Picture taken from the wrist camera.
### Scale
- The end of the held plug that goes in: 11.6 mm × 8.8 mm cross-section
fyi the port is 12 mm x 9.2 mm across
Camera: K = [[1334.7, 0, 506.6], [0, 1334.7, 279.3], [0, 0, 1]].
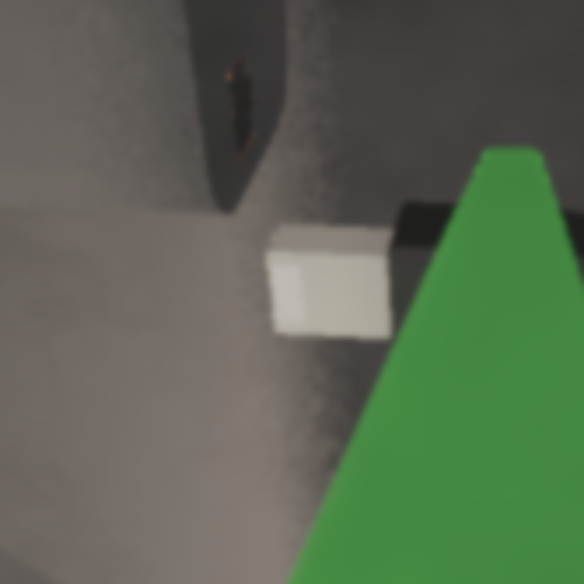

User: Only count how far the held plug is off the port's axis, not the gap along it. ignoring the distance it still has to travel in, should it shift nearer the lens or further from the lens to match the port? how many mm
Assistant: further from the lens, 15.1 mm
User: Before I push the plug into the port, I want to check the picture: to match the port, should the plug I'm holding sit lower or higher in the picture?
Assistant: higher
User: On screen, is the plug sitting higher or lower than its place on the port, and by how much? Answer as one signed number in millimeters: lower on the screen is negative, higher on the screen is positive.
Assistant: -21.8 mm
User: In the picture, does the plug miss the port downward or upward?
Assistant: It misses downward in the picture.
